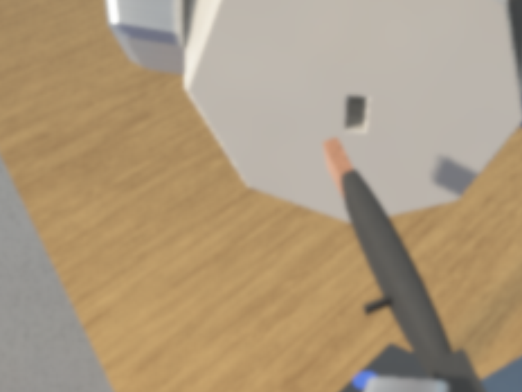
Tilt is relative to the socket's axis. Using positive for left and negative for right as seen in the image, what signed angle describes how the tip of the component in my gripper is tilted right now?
21°
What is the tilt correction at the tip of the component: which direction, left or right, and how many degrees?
Right, 21°
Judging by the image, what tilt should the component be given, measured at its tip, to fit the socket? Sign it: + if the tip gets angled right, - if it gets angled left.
21°
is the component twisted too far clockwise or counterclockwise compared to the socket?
counterclockwise
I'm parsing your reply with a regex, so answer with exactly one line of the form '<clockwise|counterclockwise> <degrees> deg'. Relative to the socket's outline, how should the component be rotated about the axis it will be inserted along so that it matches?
clockwise 11 deg
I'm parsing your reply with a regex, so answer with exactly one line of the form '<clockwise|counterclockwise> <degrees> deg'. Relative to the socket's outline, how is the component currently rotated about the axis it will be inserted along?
counterclockwise 11 deg
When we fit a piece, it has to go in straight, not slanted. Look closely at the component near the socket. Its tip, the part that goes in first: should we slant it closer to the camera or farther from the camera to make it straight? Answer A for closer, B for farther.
B
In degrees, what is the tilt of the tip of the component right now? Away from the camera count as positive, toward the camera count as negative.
-5°
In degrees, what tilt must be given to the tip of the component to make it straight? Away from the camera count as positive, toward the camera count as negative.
+5°
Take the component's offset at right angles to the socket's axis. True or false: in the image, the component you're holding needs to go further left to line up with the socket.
False
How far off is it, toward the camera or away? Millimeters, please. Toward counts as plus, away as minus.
+1.2 mm
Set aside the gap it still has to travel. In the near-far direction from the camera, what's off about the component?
It's too near the camera.
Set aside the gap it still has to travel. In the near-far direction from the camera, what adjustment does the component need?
Move it farther from the camera.
